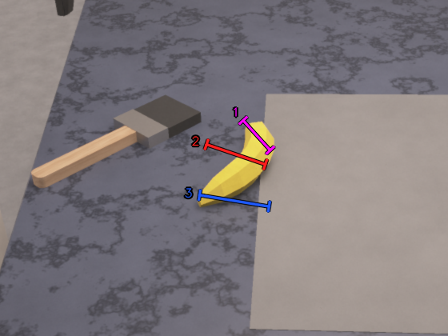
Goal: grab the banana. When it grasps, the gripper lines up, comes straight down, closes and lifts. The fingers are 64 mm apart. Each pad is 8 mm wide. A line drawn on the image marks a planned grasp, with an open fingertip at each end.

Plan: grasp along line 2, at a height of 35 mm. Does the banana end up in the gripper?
No.
